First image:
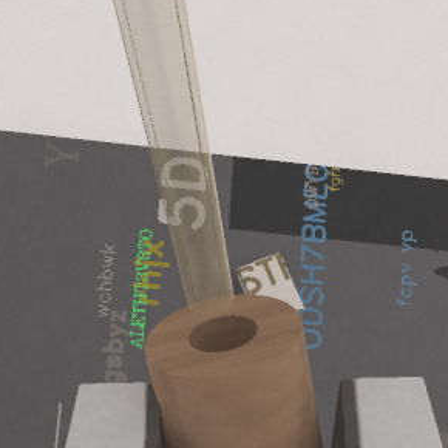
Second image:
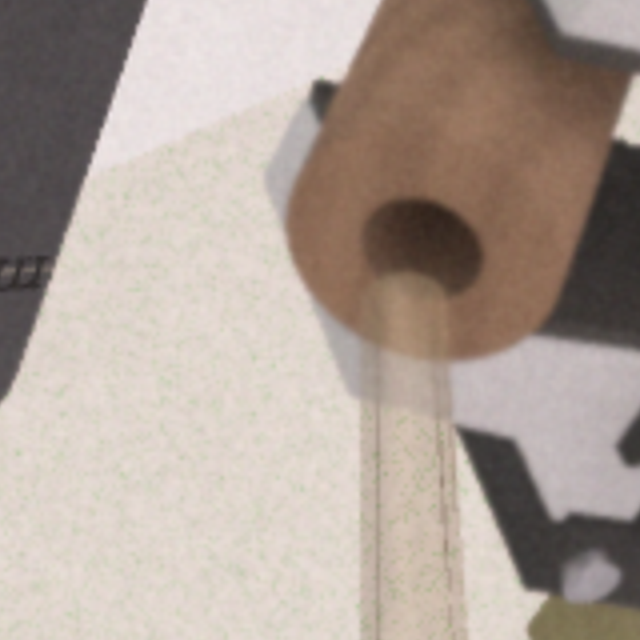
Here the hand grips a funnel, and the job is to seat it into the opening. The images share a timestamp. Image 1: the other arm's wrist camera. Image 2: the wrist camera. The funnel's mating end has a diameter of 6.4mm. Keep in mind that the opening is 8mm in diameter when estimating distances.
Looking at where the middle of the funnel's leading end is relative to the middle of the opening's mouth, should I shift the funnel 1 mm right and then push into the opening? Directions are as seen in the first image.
No. Tilt the funnel's rear end 17° farther from the camera, pivoting on its tip. Then make that move, and push it straight in.
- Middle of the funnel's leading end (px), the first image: [210, 299]
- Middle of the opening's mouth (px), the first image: [222, 333]
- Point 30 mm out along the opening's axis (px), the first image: [171, 78]
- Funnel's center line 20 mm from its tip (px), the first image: [181, 155]
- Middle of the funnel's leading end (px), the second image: [403, 302]
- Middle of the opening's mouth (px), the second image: [421, 249]
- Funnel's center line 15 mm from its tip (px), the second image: [409, 484]
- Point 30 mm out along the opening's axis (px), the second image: [287, 577]
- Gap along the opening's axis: 5 mm
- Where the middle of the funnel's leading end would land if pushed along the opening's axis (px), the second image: [422, 257]
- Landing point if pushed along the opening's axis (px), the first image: [218, 335]
